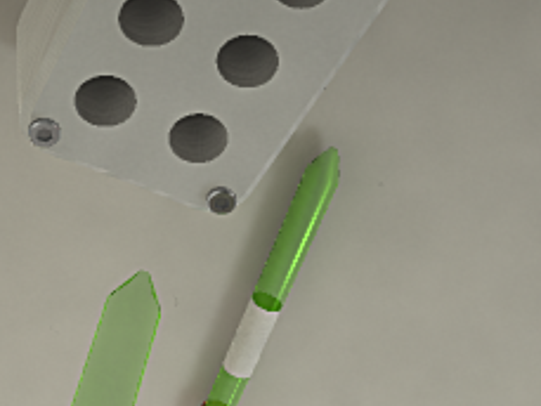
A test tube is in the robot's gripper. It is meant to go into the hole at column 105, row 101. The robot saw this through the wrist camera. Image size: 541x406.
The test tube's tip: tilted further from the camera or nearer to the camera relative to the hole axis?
Nearer

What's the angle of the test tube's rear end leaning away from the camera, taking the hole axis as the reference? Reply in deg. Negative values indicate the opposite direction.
5

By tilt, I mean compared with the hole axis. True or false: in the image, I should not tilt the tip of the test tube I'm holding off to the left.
False

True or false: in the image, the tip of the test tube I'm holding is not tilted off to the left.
True

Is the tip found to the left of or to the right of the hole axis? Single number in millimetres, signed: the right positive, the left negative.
1.4

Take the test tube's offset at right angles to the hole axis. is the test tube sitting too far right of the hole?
yes

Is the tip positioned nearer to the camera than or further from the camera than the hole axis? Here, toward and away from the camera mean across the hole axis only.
Further

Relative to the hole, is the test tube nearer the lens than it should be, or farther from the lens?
Farther
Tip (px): [143, 275]
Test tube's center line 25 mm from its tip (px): [107, 391]
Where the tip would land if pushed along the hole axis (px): [120, 142]
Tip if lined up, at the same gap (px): [126, 228]
